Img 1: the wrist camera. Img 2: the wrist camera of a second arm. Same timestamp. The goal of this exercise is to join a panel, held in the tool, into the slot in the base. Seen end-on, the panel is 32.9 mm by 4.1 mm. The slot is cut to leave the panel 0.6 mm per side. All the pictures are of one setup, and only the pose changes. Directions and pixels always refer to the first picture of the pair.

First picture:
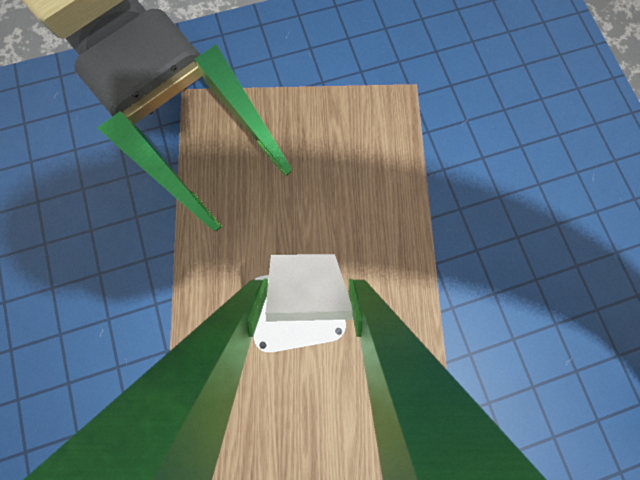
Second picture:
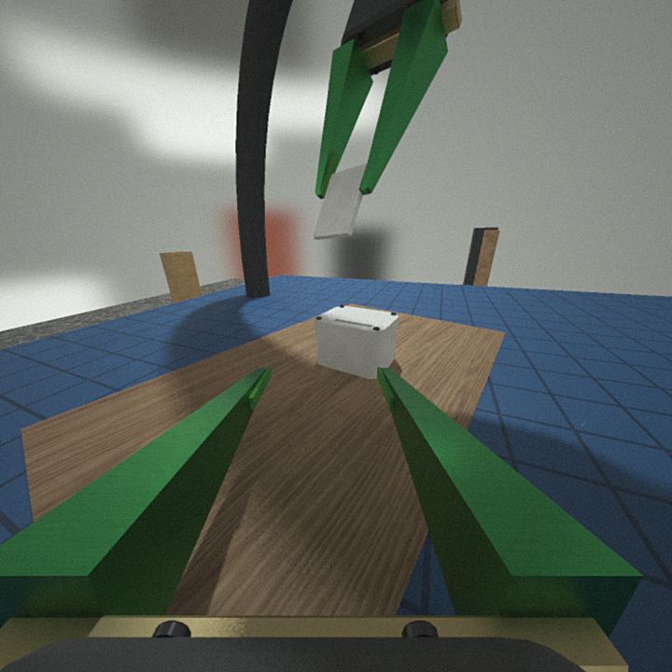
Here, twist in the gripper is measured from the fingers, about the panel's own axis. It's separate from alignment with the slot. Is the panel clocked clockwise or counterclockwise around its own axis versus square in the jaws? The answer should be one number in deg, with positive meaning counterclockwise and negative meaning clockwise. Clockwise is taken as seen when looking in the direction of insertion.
-2

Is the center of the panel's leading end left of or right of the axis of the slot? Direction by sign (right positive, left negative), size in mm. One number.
12.9
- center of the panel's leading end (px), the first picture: (303, 258)
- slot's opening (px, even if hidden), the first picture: (287, 286)

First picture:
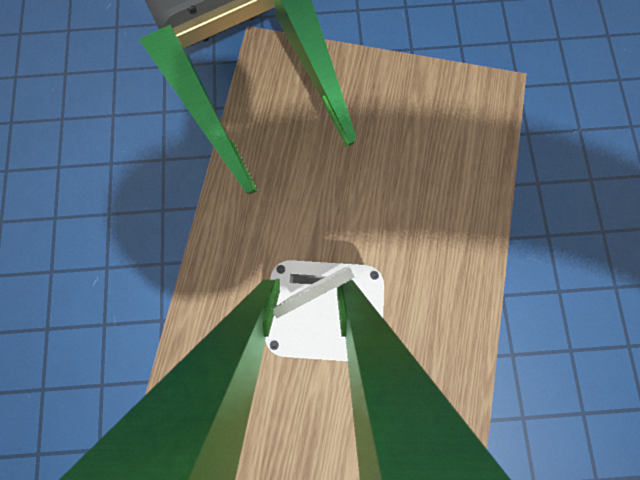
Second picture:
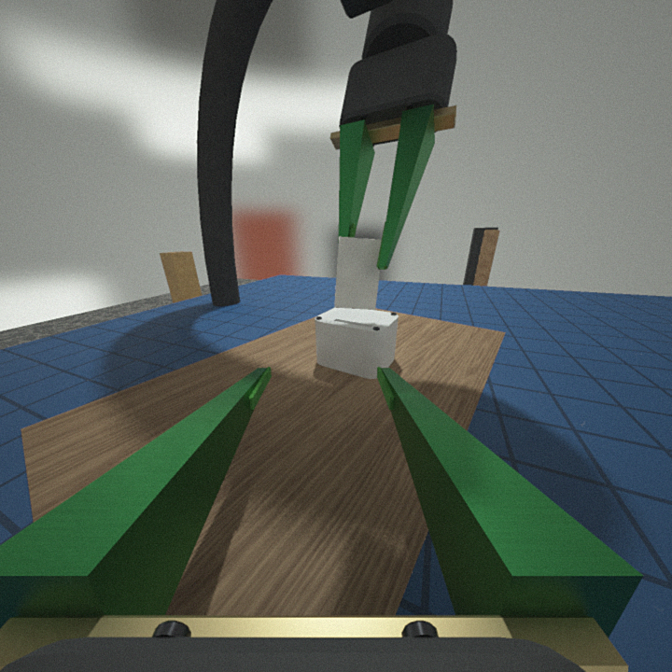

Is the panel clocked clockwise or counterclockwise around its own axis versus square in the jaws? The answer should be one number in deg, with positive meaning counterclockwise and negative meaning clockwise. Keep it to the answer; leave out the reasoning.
28

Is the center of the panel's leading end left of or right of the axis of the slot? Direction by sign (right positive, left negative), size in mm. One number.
-0.2
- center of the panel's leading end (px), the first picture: (319, 284)
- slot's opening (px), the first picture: (320, 280)

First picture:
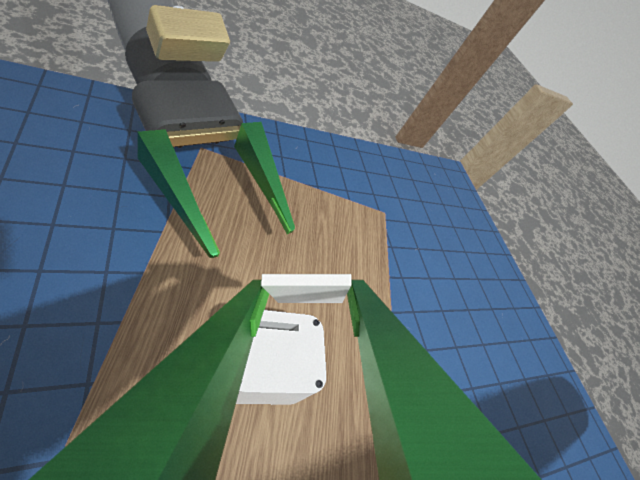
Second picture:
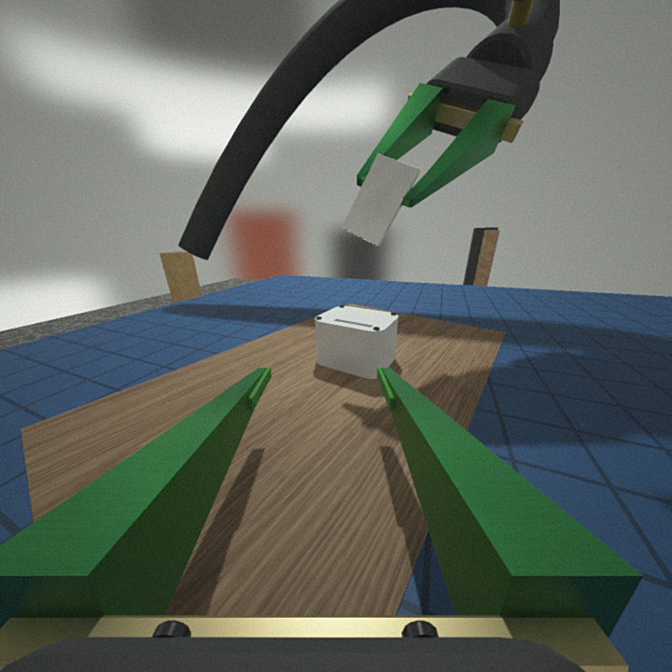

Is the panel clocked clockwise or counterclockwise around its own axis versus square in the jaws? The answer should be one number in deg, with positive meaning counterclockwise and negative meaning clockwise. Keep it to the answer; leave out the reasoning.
0
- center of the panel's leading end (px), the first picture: (310, 299)
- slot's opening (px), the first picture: (275, 325)

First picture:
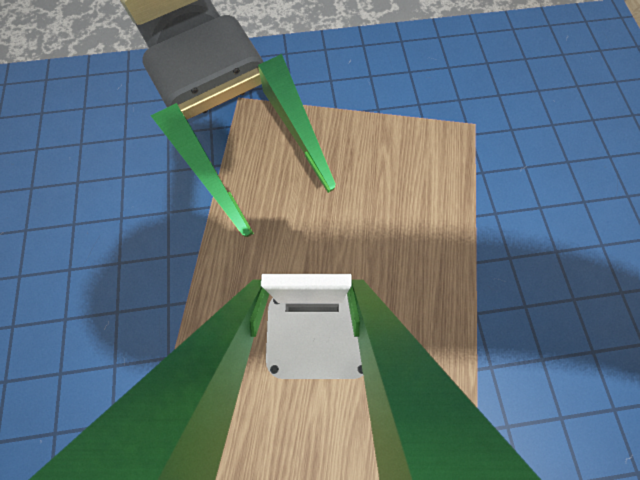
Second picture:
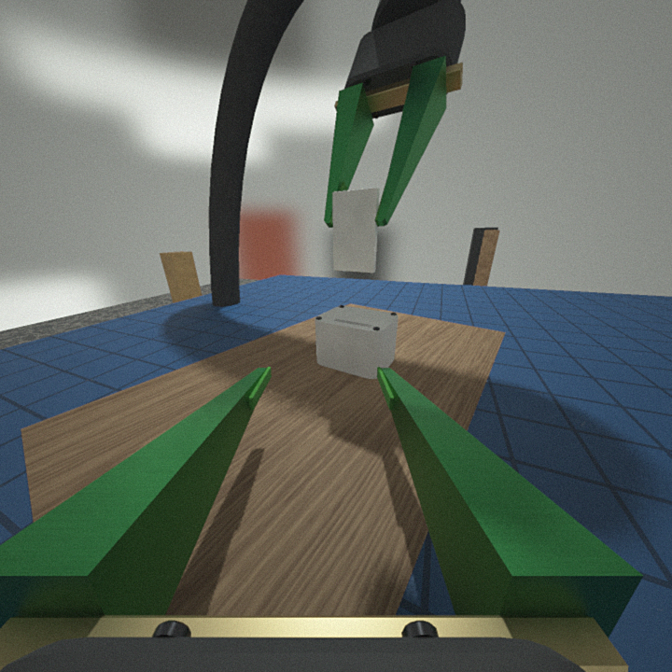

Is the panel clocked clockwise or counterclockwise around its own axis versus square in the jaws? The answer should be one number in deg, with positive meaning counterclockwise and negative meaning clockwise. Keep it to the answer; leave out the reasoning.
0

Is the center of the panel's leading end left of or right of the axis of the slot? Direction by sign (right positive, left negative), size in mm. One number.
0.0
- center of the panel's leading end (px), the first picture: (310, 299)
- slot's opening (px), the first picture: (312, 307)

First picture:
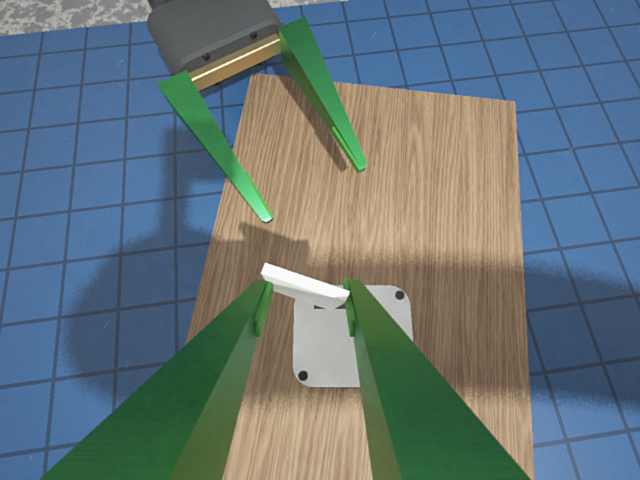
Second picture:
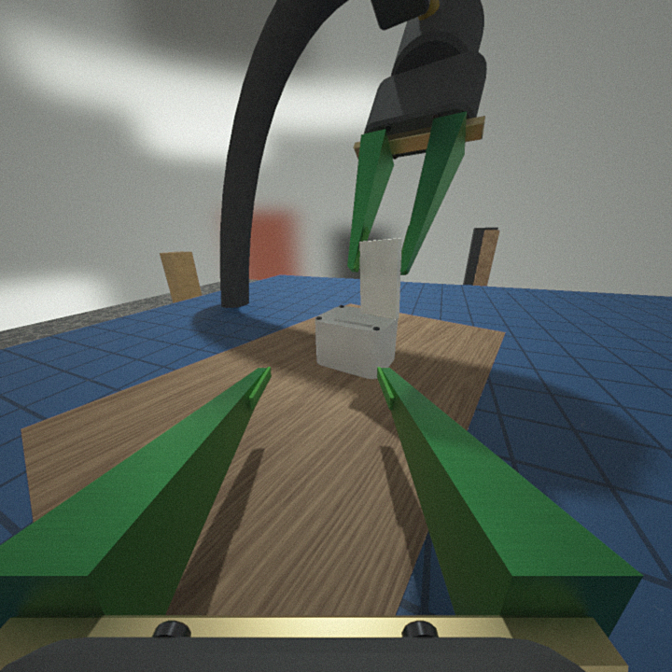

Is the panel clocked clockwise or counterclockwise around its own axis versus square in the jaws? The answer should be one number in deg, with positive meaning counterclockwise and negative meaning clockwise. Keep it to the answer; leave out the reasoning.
-18

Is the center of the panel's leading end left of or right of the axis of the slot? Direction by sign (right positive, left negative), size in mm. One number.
-22.8
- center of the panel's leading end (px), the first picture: (302, 296)
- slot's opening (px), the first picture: (345, 303)
